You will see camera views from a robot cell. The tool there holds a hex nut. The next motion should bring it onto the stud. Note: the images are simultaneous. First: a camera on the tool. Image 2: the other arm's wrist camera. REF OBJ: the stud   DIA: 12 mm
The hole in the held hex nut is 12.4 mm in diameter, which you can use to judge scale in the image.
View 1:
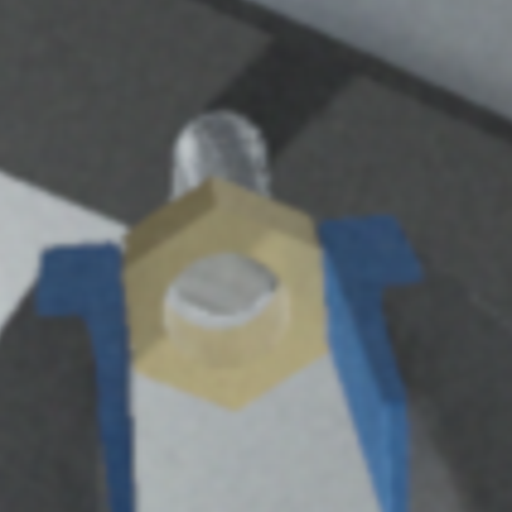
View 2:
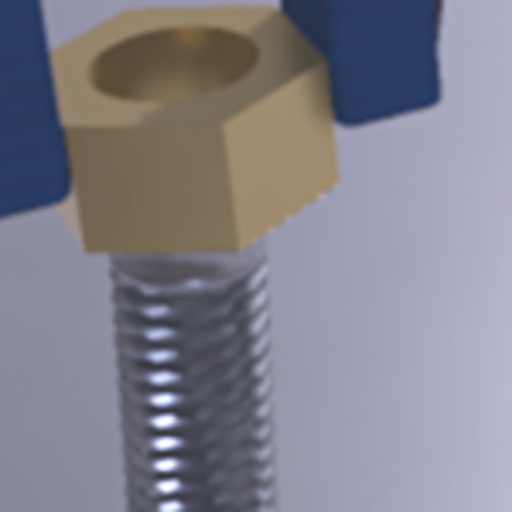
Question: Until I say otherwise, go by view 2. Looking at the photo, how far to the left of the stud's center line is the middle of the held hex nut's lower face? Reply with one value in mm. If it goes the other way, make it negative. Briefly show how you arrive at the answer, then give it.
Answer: Leading end at (190, 188), stud at (186, 244)
Gap along the axis ≈ 5.5 mm
Pushed straight on, it lands at (194, 255)
Its miss has a component of 7.3 px to the right
Scale that way ≈ 13.58 px/mm
Offset = 7.3 / 13.58 = 0.5 mm
=> -0.5

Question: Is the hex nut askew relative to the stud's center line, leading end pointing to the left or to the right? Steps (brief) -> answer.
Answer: Leading end at (190, 188)
10 mm back along its center line: (173, 65)
If it were straight, that would be at (183, 64)
The difference has a component of 9.6 px to the left
At about 14.1 px/mm, that's 9.6 / 14.1 = 0.7 mm
Its rear end leans asin(0.7 / 10) = 4° that way, so its leading end points to the right
=> Right

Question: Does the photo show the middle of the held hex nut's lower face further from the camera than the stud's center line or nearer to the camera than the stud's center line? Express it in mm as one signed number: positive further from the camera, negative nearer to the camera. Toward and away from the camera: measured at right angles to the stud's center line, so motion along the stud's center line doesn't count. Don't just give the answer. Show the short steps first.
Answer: View 2: leading end at (190, 188), stud at (186, 244)
View 1: leading end at (219, 274), stud at (221, 270)
Let g be the gap along the axis, d the offset away from view 2's camera, and s the offset to the right in view 2
s ≈ 0.5 mm
In view 2 it looks 4.0 mm out along the axis: 0.88 g + 0.48 d = 4.0
In view 1 it looks 0.4 mm out along the axis: 0.36 g + 0.91 d - 0.19 s = 0.4
Solving: g = 5.4 mm, d = -1.6 mm
=> -1.6

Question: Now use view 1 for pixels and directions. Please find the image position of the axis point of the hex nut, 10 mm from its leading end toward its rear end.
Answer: (226, 311)

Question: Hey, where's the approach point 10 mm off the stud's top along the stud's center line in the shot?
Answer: (221, 305)

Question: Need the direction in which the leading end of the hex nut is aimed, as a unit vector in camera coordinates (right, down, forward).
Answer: [-0.01, -0.31, 0.95]

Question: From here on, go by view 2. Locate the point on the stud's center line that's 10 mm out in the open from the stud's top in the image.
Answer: (179, 124)

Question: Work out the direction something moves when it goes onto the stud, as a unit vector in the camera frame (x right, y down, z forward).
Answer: [0.01, 0.92, 0.40]

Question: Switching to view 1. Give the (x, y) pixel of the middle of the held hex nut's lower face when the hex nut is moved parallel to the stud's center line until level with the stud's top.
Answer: (219, 255)

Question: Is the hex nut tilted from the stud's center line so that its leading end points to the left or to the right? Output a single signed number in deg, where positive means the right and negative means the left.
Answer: -4

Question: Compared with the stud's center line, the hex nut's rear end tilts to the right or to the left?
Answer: Right
